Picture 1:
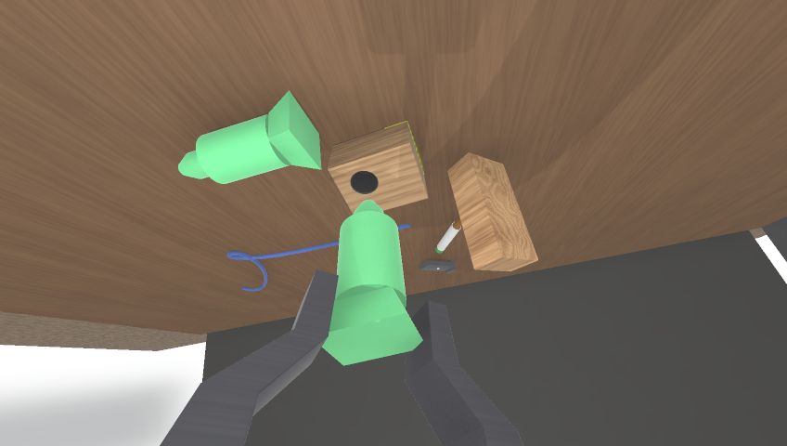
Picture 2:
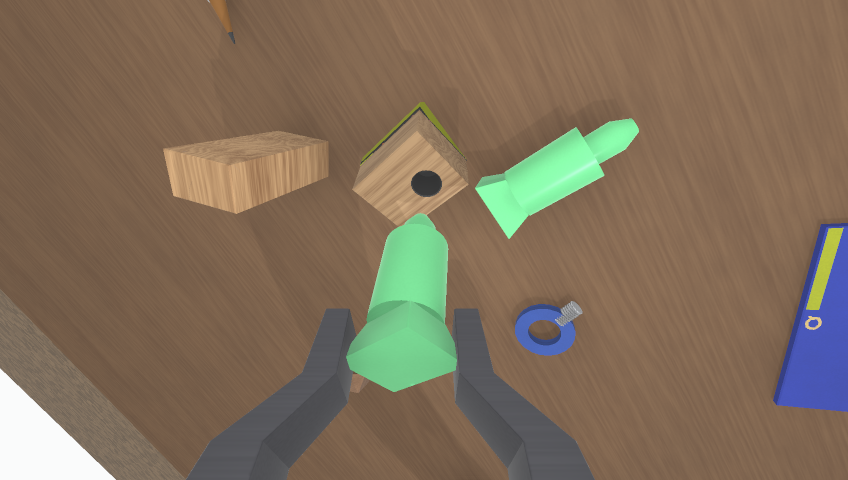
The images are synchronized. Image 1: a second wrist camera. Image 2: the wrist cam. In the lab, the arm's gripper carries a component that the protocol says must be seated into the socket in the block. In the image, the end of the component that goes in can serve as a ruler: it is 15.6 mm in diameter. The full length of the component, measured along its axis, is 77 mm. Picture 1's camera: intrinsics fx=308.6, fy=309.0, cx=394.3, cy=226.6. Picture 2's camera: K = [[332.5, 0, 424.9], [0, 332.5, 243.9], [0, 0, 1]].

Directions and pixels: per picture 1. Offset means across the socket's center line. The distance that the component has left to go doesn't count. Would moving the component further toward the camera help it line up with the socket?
No
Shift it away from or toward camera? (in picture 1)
Away
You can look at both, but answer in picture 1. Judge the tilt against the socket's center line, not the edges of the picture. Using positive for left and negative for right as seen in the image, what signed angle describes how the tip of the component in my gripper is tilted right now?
3°
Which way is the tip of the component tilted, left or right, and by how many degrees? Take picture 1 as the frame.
Left, 3 degrees
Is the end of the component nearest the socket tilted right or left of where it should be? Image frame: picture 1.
left
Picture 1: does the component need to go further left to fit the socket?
yes
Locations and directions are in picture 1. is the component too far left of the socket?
no
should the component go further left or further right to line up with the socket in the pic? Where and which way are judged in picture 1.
further left
